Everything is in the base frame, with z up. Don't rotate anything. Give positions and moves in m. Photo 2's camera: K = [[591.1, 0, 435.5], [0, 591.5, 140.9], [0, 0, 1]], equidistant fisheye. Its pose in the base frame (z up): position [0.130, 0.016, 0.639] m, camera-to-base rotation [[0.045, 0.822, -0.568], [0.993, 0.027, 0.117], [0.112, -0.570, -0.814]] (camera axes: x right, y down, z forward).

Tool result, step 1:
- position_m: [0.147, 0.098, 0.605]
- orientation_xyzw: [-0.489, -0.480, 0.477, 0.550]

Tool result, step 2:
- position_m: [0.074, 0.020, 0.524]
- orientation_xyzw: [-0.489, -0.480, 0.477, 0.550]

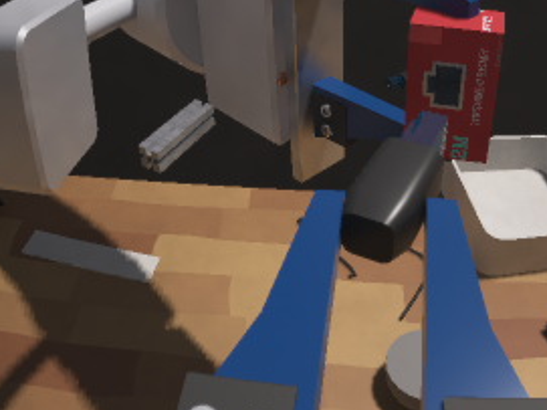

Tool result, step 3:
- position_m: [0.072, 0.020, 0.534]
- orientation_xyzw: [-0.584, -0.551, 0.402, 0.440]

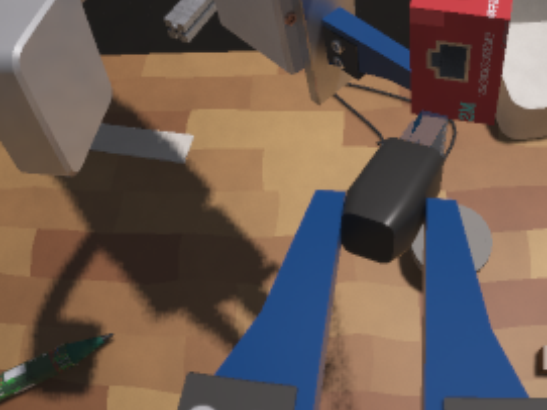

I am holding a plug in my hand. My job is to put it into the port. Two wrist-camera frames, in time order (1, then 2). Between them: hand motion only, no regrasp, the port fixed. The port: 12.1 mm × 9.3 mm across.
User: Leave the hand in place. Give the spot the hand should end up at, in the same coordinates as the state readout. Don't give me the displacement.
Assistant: [0.072, 0.020, 0.534]
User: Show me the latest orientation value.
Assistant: [-0.584, -0.551, 0.402, 0.440]
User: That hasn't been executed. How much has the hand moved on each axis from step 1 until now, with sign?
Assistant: [-0.075, -0.078, -0.071]
